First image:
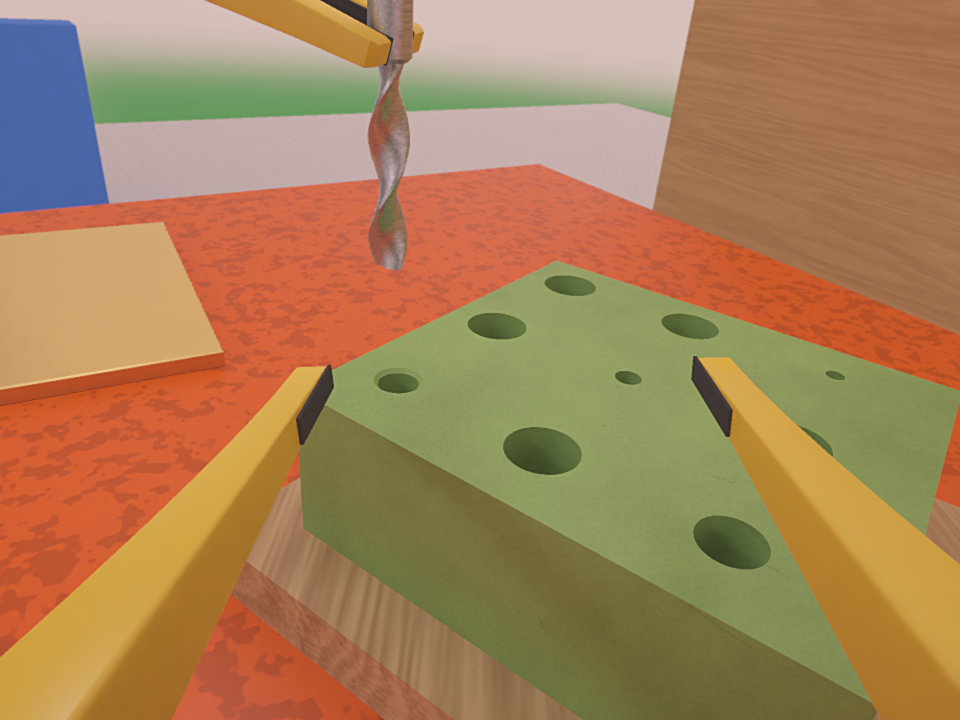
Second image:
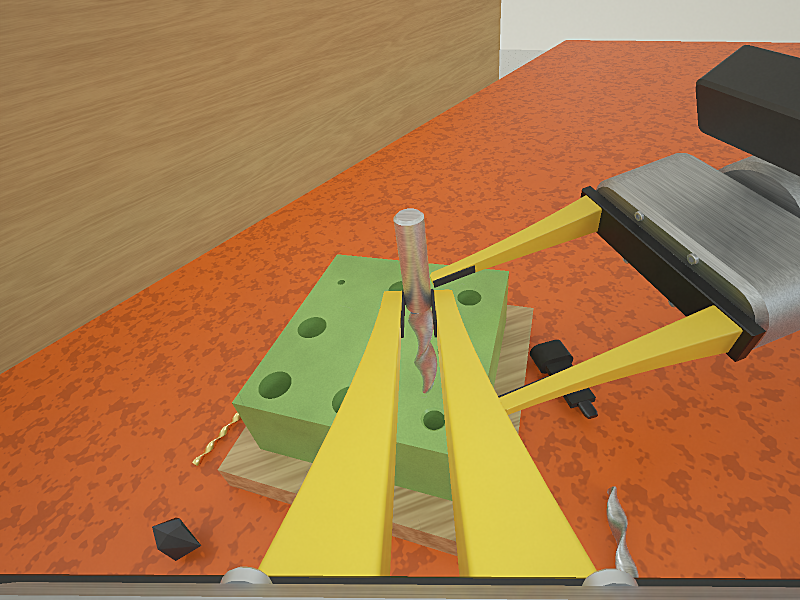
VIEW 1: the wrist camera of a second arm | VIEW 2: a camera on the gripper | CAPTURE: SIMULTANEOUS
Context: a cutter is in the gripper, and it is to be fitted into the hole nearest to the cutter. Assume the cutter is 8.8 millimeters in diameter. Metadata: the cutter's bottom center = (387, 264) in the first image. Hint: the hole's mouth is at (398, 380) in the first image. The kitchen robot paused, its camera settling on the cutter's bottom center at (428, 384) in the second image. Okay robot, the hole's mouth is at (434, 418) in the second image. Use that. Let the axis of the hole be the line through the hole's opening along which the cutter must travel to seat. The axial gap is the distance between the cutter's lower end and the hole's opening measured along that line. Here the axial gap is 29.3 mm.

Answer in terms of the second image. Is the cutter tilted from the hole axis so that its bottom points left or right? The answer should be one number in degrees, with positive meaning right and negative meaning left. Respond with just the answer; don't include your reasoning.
0

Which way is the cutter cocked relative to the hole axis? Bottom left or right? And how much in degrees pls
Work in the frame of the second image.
0°

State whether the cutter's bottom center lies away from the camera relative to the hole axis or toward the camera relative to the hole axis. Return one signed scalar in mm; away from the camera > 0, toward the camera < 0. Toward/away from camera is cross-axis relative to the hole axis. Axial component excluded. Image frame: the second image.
-3.6

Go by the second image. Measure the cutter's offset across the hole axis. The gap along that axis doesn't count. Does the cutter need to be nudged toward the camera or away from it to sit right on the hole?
Away from it

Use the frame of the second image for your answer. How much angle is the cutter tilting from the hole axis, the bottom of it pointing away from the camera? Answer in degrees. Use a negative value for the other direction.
0
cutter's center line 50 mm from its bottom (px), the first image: (390, 19)
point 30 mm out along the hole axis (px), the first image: (400, 265)
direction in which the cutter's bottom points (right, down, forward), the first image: [-0.07, 0.87, 0.49]
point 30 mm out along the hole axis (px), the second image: (429, 376)
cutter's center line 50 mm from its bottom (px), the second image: (417, 289)
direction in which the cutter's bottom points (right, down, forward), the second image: [0.11, 0.76, 0.64]
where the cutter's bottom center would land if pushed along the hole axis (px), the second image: (432, 425)
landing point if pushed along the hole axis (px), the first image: (386, 375)
